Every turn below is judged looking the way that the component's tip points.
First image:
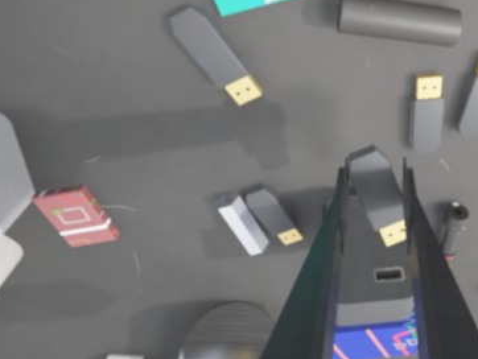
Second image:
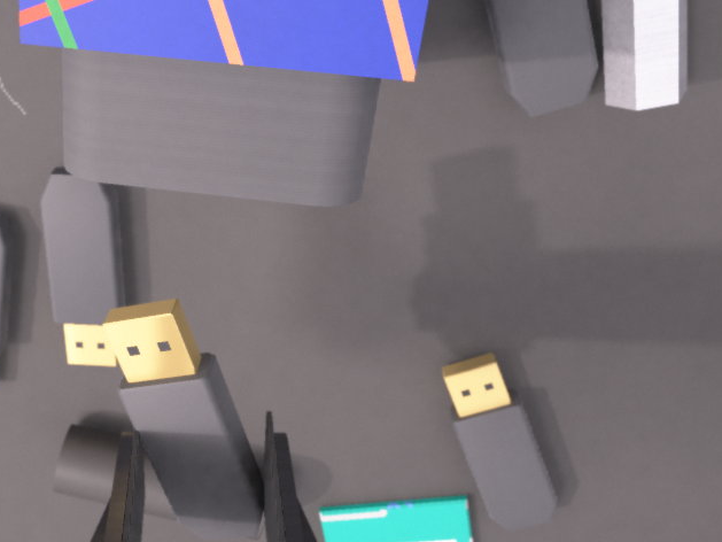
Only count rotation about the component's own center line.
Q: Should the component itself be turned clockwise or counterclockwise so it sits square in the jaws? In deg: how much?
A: Clockwise, 12 deg
